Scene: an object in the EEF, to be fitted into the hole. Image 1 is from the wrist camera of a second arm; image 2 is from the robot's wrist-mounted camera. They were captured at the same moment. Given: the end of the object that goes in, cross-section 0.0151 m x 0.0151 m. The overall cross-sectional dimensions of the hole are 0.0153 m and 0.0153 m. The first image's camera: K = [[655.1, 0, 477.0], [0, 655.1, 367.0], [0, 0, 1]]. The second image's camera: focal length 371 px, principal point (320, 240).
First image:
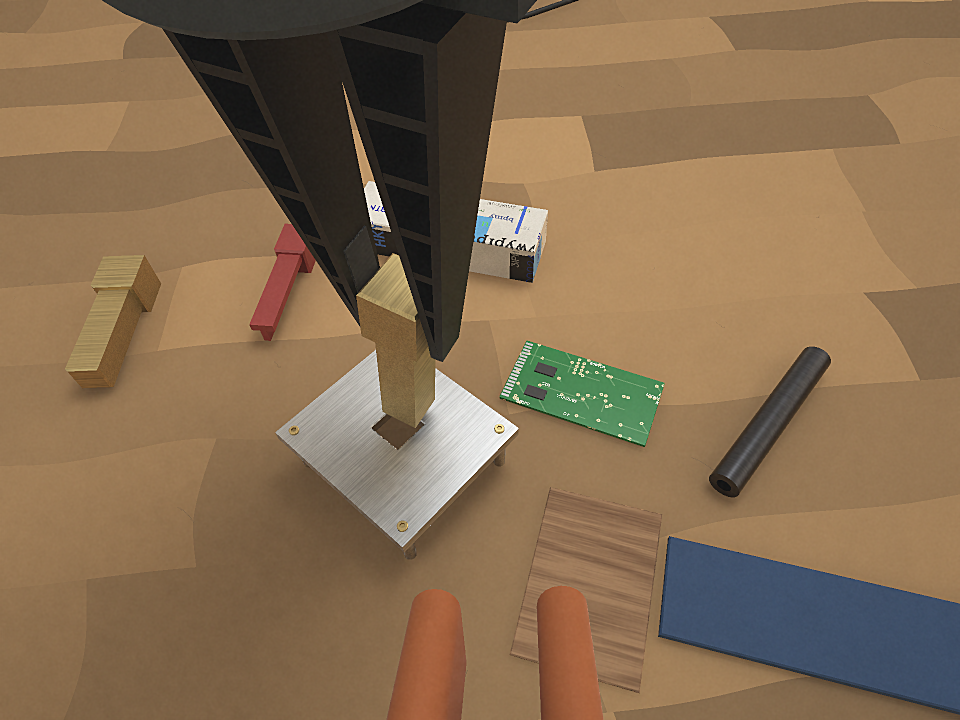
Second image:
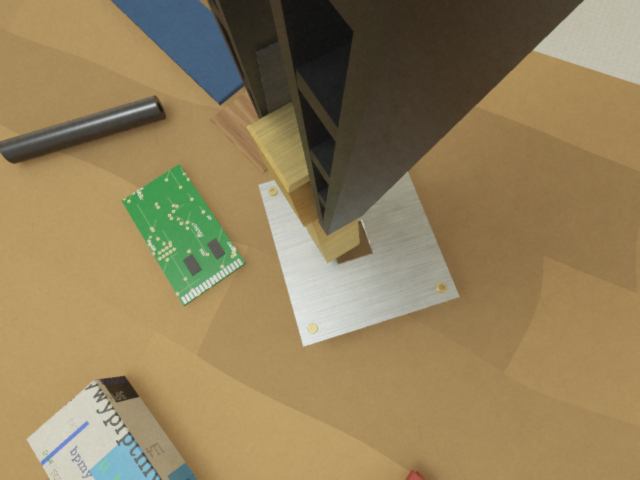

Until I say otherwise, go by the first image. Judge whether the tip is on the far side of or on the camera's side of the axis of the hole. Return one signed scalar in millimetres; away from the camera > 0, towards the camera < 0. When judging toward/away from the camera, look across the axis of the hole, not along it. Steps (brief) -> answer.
The first image: tip at (408, 406), hole at (397, 425)
The second image: tip at (333, 239), hole at (349, 241)
Let g be the gap along the axis, d the offset away from the first image's camera, and s the offset to the right in the first image
s ≈ 5.9 mm
In the first image it looks 6.2 mm out along the axis: 0.54 g + 0.84 d - 0.02 s = 6.2
In the second image it looks 0.4 mm out along the axis: 0.27 g - 0.94 d + 0.21 s = 0.4
Solving: g = 7.1 mm, d = 2.9 mm
Answer: +2.9
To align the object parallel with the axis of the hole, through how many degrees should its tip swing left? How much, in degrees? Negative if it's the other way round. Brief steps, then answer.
Tip at (408, 406)
50 mm back along its center line: (405, 328)
If it were straight, that would be at (392, 325)
The difference has a component of 12.1 px right
At about 2.98 px/mm, that's 12.1 / 2.98 = 4.1 mm
Its tail end leans asin(4.1 / 50) = 5° that way, so its tip points left
Answer: -5
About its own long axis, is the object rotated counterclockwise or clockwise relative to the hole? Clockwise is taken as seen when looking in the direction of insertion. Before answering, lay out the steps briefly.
Across its tip, its midline runs from (394, 399) to (423, 413)
Matched to the hole, that would run from (397, 397) to (420, 416)
So it's rolled about 14° counterclockwise
Answer: counterclockwise
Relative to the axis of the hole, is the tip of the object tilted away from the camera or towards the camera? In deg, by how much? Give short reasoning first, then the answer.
If it were straight, the object would be seen about 34° from end-on
It's seen about 32° from end-on
Its tail end leans 34 - 32 = 2° towards the camera, so its tip points away from the camera
Answer: 2 degrees away
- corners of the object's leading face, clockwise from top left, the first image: (403, 387), (431, 401), (414, 426), (385, 412)
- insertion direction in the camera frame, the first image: [0.03, 0.60, 0.80]
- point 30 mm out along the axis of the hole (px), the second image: (351, 217)
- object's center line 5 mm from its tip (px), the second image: (332, 235)
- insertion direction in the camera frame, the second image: [0.06, 0.28, 0.96]
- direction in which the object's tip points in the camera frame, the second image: [0.12, 0.34, 0.93]
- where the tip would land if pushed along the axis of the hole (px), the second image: (334, 244)
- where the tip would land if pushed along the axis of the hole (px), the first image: (410, 416)
